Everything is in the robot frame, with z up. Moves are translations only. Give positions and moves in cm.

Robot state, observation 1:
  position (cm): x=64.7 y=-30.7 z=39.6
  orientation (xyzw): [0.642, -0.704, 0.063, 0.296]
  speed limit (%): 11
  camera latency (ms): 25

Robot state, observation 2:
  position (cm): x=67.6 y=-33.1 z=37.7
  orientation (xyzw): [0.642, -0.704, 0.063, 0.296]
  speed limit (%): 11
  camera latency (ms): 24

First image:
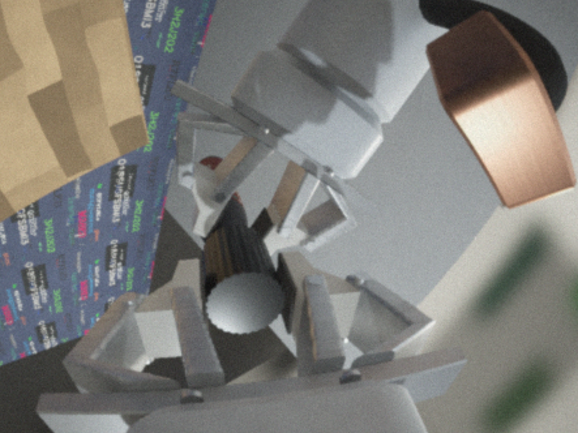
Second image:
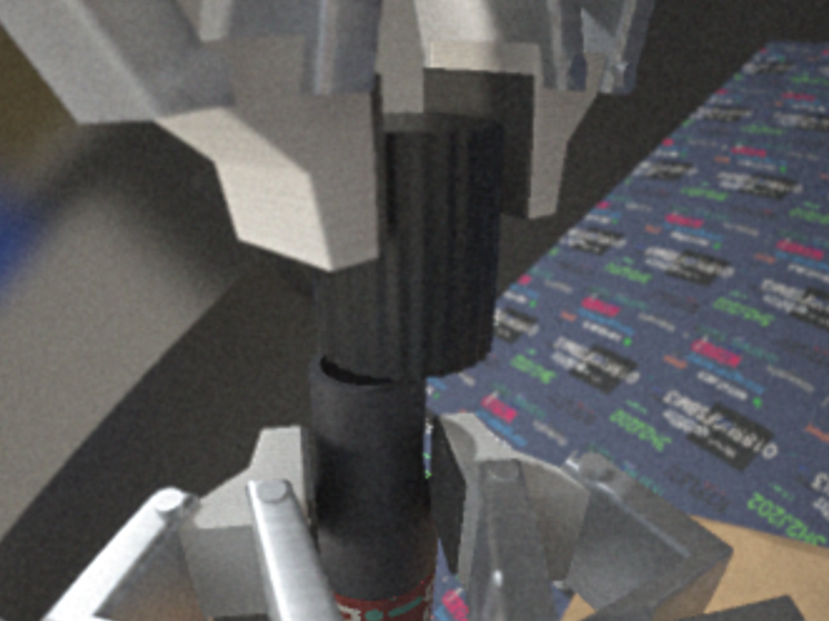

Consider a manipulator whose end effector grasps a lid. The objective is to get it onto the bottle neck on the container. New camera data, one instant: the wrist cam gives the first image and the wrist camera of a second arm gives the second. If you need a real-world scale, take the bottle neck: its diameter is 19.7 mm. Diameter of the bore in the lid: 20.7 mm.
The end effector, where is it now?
x=67.6 y=-33.1 z=37.7
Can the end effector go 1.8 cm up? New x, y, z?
x=67.6 y=-33.1 z=39.5
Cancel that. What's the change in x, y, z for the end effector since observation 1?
x=2.9 y=-2.4 z=-1.9
